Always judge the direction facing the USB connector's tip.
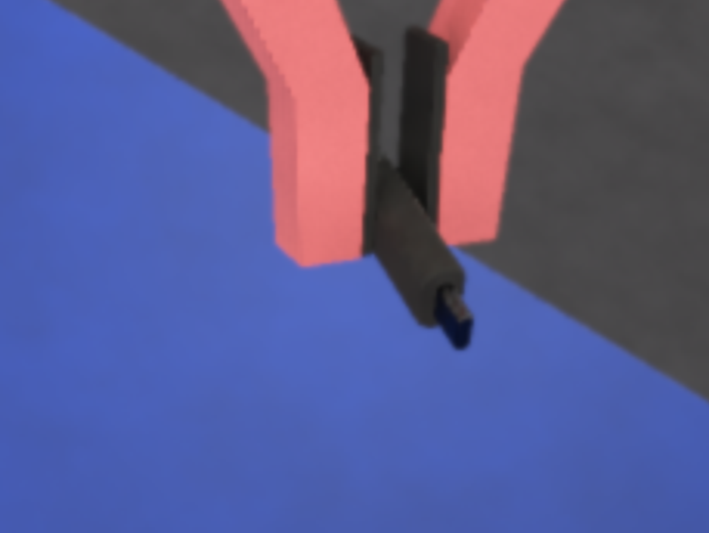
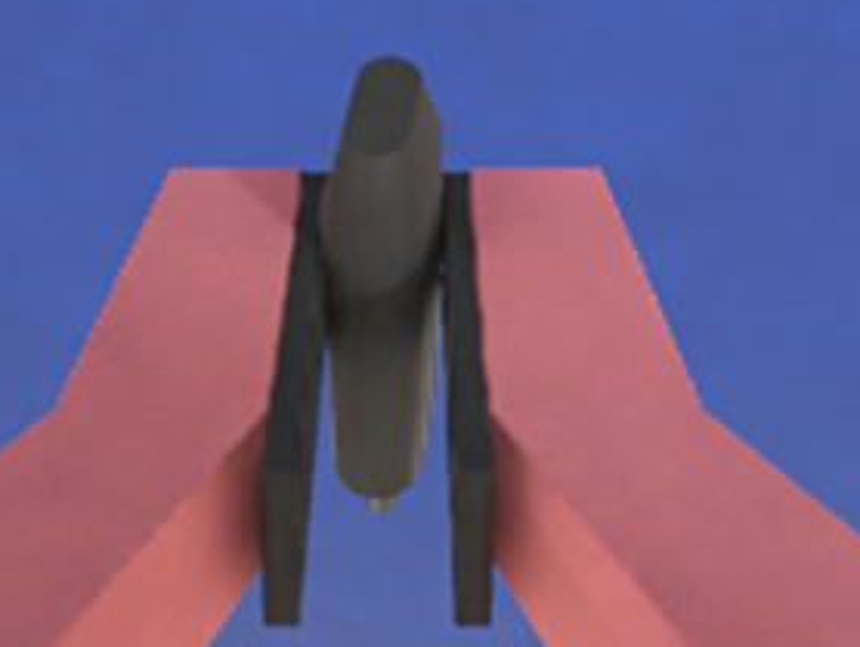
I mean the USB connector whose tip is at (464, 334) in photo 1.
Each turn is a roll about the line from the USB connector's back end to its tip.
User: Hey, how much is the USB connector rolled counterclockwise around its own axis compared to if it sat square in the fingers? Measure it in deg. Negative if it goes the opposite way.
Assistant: 10
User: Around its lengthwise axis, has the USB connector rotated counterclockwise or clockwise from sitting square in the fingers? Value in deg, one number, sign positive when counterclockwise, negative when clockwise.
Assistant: 10
